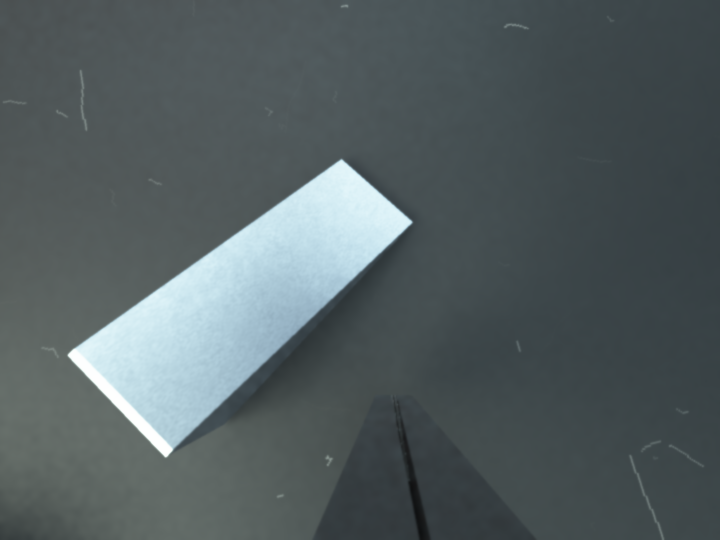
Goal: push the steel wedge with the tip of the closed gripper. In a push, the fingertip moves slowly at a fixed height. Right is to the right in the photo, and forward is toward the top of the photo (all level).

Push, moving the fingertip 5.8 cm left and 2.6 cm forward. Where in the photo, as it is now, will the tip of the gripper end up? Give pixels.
(195, 313)

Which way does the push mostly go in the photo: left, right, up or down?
left

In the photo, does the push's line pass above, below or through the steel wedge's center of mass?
Below it

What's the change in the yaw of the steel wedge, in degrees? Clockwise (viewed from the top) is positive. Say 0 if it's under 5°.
33

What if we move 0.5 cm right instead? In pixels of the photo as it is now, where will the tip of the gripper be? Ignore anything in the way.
(411, 405)

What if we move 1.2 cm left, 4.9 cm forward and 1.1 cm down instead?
(351, 244)

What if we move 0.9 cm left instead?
(362, 405)

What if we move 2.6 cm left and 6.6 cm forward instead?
(304, 184)

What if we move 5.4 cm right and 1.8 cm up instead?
(616, 413)
